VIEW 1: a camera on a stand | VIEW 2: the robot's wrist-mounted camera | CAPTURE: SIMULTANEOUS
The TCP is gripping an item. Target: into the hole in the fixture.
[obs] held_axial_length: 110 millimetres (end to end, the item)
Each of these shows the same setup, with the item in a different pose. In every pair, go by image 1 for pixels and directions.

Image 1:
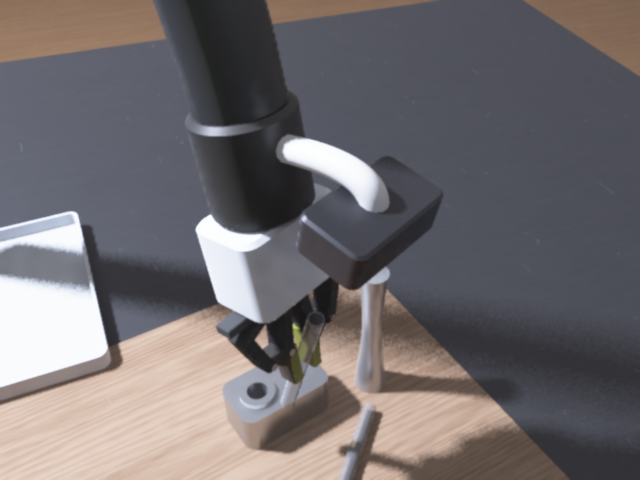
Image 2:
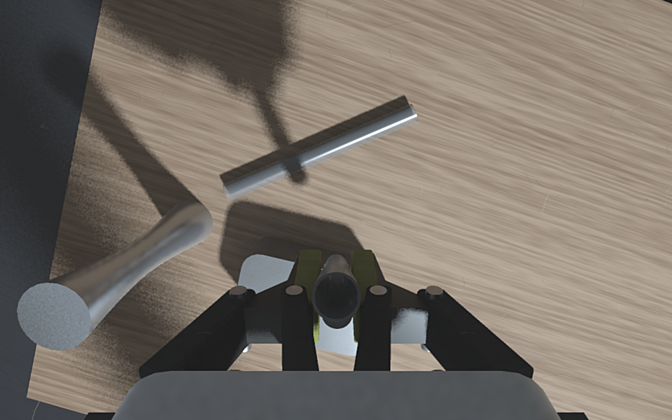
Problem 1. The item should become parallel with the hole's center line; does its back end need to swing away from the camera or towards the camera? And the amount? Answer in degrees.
13° away
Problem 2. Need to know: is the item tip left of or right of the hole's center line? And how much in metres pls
0.021 m right
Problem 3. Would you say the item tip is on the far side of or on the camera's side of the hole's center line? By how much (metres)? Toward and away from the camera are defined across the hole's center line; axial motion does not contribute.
0.024 m to the camera's side
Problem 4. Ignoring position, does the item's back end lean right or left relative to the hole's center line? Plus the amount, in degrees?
10° right

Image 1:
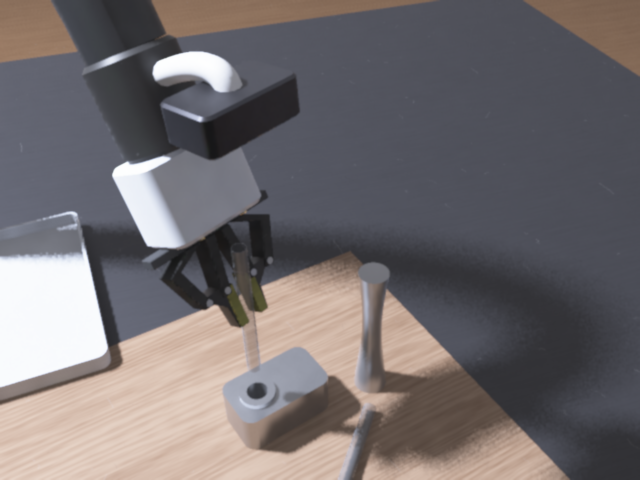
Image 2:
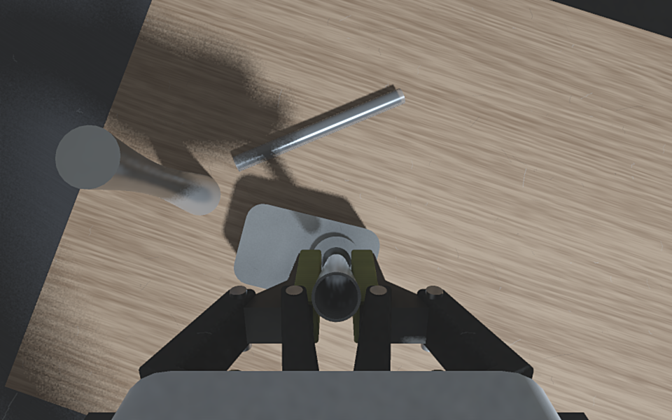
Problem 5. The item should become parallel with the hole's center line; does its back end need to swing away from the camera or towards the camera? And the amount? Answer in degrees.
0°
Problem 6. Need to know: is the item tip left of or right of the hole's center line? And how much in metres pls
0.000 m
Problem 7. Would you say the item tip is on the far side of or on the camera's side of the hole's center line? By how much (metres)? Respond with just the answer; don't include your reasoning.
0.000 m
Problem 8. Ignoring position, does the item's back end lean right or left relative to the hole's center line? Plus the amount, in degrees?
0°

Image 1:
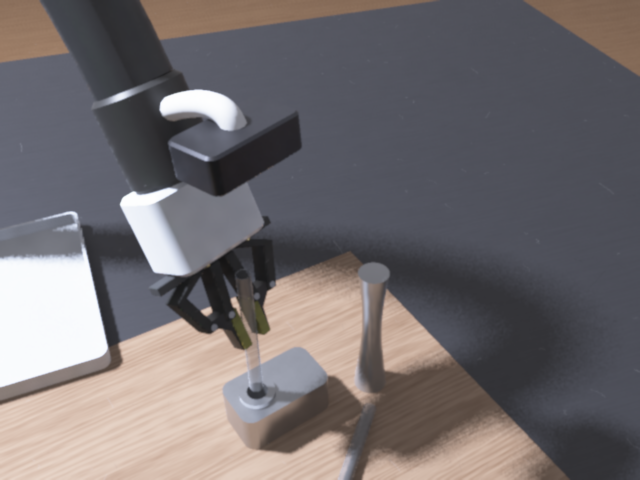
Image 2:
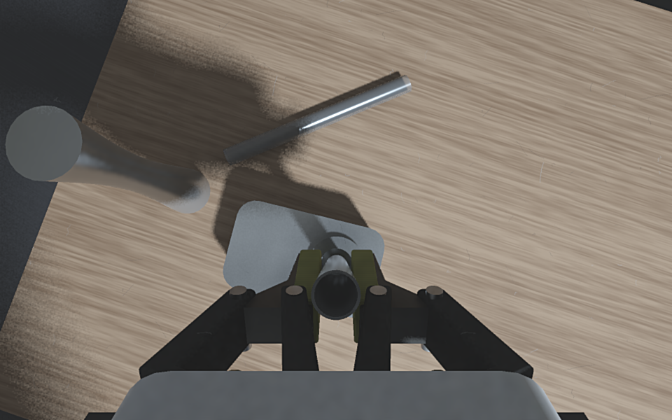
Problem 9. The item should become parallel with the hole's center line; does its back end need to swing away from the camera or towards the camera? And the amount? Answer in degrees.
0°
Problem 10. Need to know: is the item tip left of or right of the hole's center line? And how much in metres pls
0.000 m
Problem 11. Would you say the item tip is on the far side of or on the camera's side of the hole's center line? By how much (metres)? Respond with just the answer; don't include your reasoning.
0.000 m
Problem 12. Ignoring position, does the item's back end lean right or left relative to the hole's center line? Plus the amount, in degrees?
0°

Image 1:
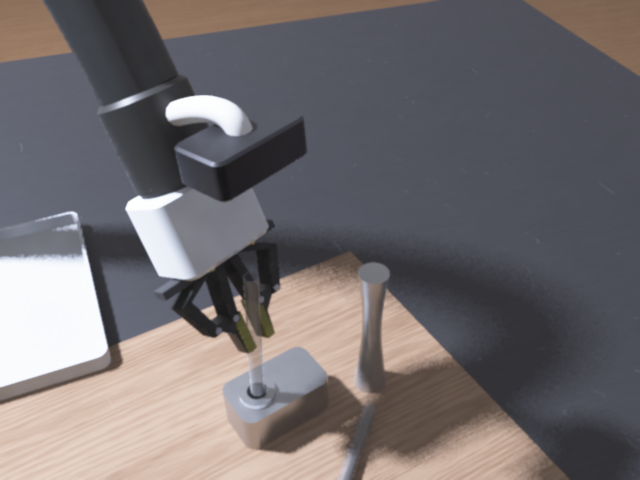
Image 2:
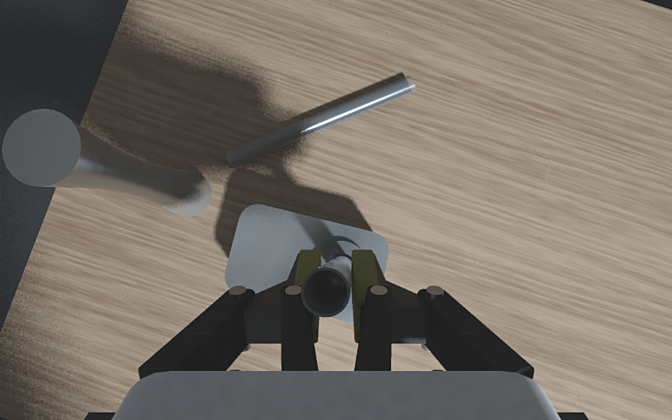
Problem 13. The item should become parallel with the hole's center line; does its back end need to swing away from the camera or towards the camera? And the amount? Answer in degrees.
1° towards
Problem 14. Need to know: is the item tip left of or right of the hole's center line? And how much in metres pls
0.000 m
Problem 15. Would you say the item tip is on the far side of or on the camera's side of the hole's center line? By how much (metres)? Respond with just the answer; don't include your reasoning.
0.002 m to the camera's side
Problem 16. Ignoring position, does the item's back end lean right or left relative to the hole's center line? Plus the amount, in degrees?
2° right

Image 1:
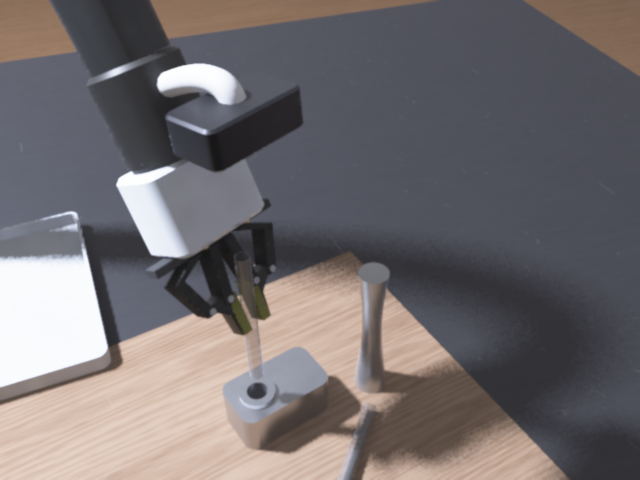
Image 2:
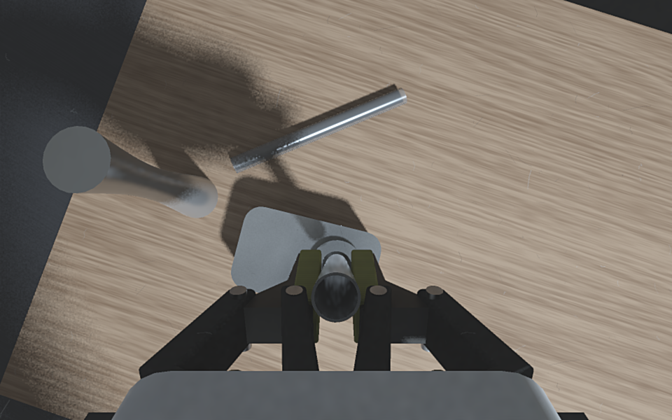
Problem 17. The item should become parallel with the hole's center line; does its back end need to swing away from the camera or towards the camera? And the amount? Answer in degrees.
0°
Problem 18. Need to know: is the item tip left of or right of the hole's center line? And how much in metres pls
0.001 m right
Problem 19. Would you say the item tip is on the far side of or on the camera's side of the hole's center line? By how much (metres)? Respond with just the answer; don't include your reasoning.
0.002 m to the camera's side
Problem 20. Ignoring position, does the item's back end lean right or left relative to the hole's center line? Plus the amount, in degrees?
0°

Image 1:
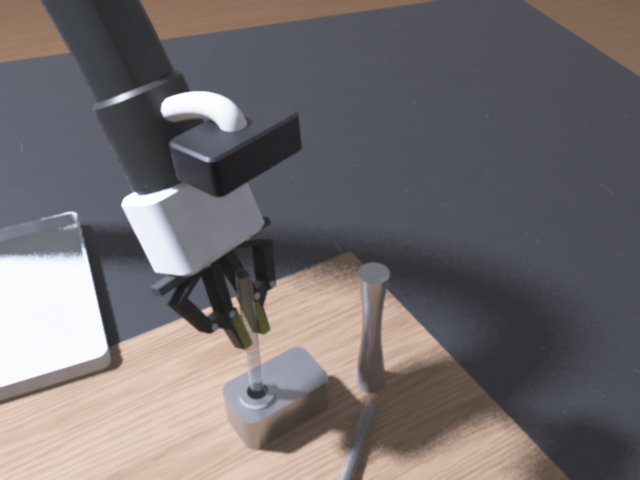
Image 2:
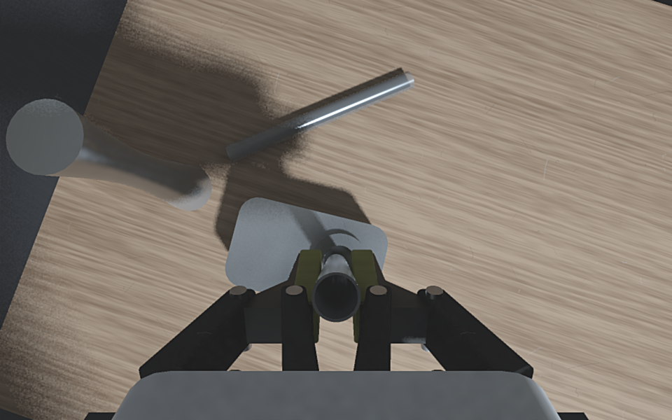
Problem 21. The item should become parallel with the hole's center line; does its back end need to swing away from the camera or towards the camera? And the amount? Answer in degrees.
0°
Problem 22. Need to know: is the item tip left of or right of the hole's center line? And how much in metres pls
0.000 m
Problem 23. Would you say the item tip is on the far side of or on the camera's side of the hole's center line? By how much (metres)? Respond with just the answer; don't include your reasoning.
0.002 m to the far side
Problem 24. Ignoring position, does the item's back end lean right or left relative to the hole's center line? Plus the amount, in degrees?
0°
